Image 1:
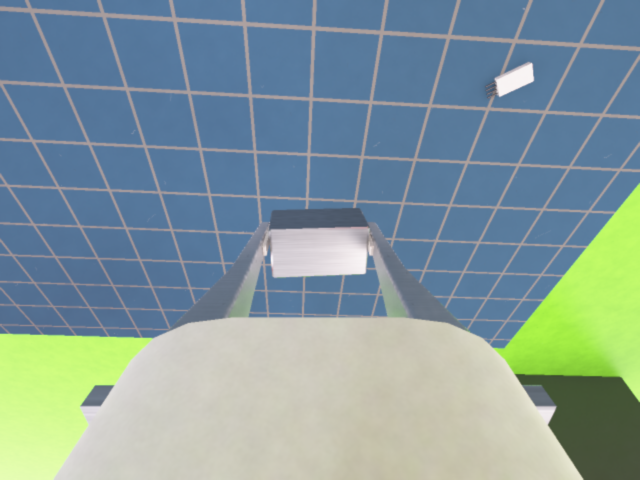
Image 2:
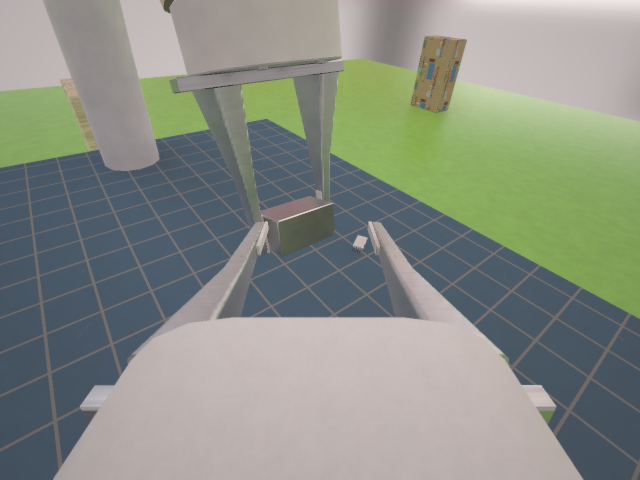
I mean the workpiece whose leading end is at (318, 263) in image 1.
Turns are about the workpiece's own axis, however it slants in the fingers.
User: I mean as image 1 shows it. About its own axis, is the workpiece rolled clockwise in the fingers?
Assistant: No
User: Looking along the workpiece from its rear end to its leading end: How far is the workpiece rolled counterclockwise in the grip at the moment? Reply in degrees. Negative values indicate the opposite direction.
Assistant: 4
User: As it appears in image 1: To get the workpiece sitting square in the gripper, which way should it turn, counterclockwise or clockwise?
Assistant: Clockwise
